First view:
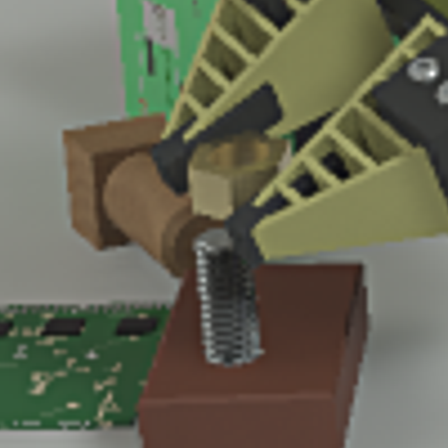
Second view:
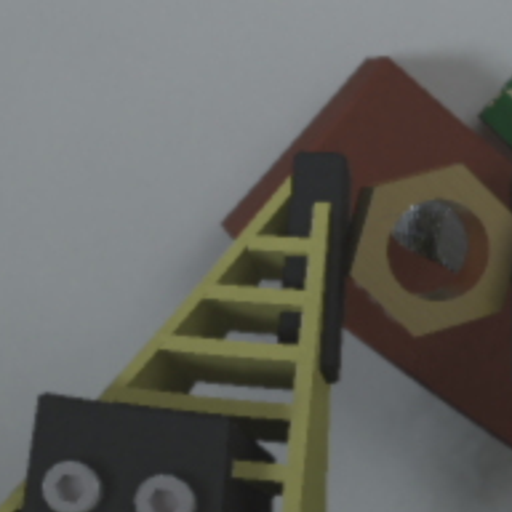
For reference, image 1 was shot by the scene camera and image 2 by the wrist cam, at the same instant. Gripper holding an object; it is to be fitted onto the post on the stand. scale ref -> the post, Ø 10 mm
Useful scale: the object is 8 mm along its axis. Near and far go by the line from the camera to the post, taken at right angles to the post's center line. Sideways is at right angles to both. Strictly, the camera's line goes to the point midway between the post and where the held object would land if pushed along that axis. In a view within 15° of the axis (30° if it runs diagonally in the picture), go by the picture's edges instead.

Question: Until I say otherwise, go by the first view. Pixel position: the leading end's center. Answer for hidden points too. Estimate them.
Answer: (245, 199)

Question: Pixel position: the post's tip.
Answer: (223, 237)

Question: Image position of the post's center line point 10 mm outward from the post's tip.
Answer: (218, 181)

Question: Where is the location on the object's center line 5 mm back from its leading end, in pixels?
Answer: (241, 173)

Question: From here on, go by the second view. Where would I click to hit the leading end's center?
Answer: (419, 245)

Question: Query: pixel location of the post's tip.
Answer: (475, 238)

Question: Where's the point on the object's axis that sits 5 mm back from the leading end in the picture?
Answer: (430, 248)

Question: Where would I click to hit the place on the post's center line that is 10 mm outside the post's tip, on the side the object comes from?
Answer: (506, 251)

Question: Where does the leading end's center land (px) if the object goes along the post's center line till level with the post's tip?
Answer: (395, 233)

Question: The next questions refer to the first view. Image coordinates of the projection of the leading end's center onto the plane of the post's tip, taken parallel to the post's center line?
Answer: (249, 252)

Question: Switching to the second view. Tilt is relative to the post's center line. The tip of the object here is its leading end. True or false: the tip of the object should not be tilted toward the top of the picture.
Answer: False

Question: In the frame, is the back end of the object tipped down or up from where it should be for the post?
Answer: up

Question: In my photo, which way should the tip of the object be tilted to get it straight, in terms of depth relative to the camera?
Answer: Toward the camera

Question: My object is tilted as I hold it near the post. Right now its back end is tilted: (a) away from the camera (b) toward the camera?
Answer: b

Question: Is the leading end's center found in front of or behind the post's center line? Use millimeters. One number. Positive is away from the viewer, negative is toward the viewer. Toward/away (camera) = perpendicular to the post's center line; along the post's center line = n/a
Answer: -9.4

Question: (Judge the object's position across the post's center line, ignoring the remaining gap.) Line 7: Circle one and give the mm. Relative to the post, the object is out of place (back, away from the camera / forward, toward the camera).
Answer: Forward, toward the camera, 9.4 mm

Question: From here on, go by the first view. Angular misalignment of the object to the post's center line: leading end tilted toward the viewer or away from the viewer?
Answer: away
